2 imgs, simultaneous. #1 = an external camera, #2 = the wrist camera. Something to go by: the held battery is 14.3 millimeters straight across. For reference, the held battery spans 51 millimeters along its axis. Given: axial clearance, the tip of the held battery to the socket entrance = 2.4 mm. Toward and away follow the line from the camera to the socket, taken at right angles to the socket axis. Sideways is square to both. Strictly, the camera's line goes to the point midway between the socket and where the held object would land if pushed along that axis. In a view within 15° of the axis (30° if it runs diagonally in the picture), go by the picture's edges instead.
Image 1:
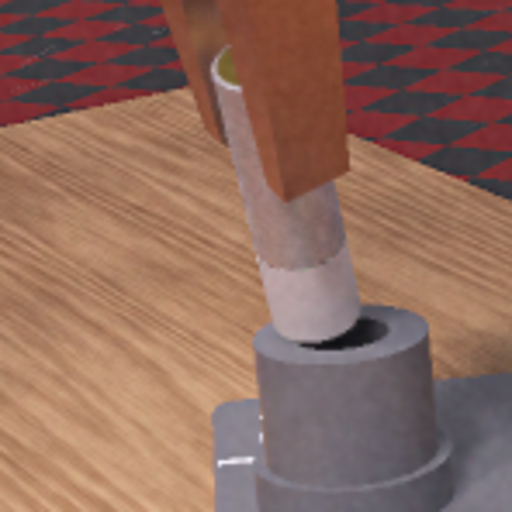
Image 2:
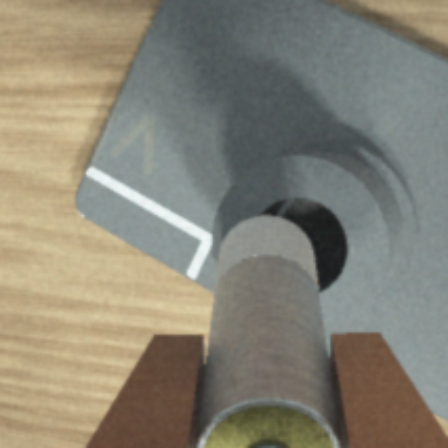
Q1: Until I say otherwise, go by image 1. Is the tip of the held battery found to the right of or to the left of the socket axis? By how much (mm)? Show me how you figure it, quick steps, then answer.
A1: Tip at [317, 314], socket at [340, 333]
Gap along the axis ≈ 2.4 mm
Pushed straight in, it lands at [318, 329]
Its miss has a component of 21.7 px left
Scale that way ≈ 6.33 px/mm
Offset = 21.7 / 6.33 = 3.4 mm
So: Left, 3.4 mm

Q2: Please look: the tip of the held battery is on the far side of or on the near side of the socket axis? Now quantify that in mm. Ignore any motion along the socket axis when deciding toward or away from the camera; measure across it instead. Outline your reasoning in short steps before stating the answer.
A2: Image 1: tip at [317, 314], socket at [340, 333]
Image 2: tip at [266, 259], socket at [298, 247]
Let g be the gap along the axis, d the offset away from image 1's camera, and s the offset to the right in image 1
s ≈ -3.4 mm
In image 1 it looks 3.3 mm out along the axis: 0.94 g + 0.33 d = 3.3
In image 2 it looks -0.9 mm across the axis (down is positive): -0.86 d - 0.5 s = -0.9
Solving: g = 2.4 mm, d = 3.0 mm
So: Far side, 3.0 mm

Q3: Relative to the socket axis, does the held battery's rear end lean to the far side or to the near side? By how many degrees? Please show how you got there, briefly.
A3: If it were straight, the held battery would be seen about 71° from end-on
It's seen about 51° from end-on
Its rear end leans 71 - 51 = 20° to the near side, so its tip points to the far side
So: Near side, 20°

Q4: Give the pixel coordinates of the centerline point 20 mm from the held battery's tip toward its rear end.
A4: [294, 217]

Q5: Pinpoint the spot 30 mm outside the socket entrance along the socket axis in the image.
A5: [323, 152]

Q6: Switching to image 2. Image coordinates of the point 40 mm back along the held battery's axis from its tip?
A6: [268, 405]

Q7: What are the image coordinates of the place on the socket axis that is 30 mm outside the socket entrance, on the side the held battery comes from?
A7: [239, 282]

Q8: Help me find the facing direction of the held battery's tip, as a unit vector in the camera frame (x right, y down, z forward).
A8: [-0.04, -0.31, 0.95]

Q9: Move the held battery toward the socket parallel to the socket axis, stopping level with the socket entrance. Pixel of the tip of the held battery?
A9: [270, 257]

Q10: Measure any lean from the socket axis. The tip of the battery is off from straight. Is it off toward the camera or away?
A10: away
